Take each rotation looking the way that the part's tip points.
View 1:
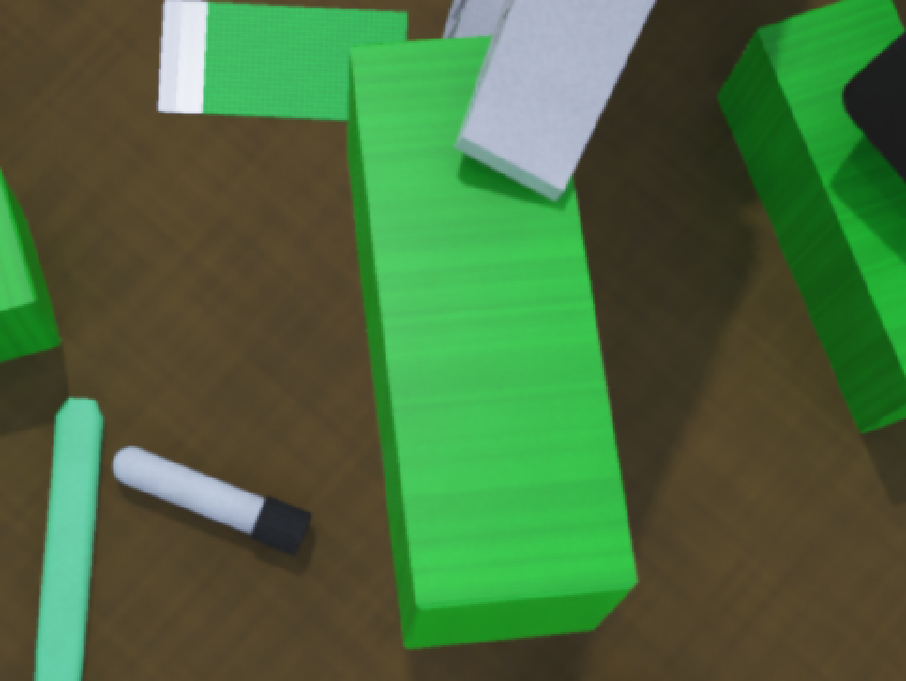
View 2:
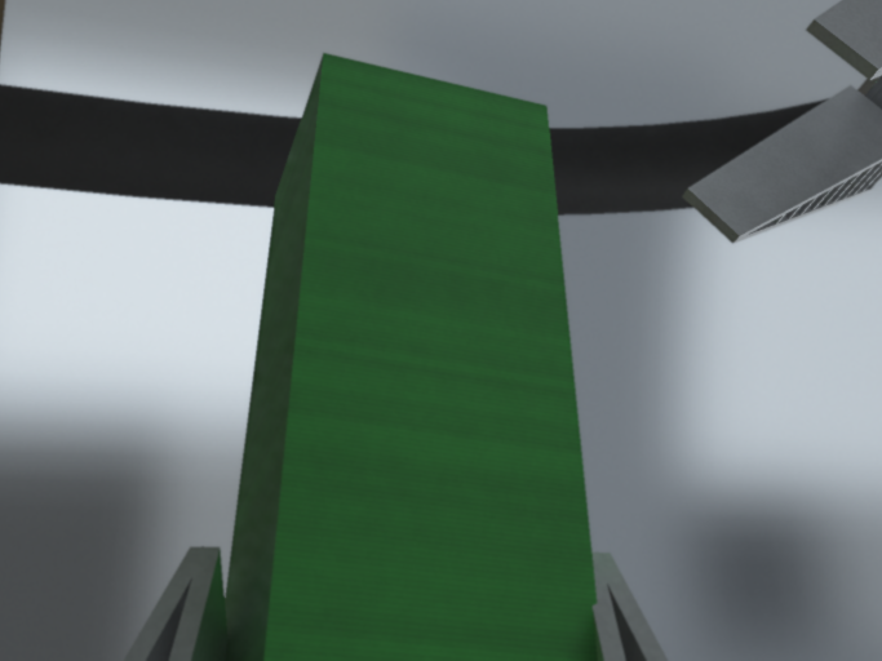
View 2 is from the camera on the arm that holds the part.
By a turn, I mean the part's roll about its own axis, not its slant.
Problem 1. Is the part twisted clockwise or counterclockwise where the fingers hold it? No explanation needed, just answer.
Clockwise
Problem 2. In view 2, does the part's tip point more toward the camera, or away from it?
Away
